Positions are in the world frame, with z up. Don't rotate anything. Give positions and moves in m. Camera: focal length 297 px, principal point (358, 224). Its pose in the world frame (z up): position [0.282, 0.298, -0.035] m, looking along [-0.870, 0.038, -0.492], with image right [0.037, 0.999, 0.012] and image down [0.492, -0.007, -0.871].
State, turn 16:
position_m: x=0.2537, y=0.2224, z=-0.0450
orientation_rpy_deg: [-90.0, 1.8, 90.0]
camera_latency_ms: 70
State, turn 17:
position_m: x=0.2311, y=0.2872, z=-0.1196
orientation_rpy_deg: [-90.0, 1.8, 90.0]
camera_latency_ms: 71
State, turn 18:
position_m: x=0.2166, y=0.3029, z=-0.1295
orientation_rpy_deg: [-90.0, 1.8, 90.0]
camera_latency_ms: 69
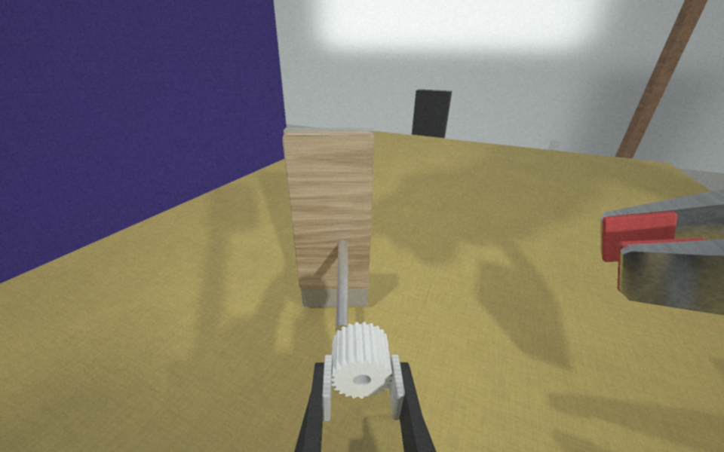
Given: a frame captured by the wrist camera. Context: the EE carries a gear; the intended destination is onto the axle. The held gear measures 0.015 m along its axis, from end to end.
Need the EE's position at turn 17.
x=0.2311, y=0.2872, z=-0.1196

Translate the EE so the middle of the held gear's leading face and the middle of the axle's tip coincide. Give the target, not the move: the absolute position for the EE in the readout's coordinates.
x=0.2025, y=0.2958, z=-0.1391
